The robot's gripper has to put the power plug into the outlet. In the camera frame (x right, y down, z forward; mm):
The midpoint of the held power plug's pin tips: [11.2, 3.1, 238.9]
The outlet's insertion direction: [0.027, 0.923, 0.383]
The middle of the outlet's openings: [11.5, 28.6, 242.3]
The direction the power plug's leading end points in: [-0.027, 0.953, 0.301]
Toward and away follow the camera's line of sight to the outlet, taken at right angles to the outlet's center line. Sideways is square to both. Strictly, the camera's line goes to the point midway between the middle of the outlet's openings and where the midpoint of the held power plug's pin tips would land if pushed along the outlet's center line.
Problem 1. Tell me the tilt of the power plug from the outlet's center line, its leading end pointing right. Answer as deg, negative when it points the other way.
-3
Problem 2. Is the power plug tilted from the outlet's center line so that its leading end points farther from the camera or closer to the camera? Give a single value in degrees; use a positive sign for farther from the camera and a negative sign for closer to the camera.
-5
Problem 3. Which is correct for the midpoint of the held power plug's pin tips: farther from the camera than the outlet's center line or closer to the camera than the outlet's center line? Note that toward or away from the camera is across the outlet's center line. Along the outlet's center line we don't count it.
farther
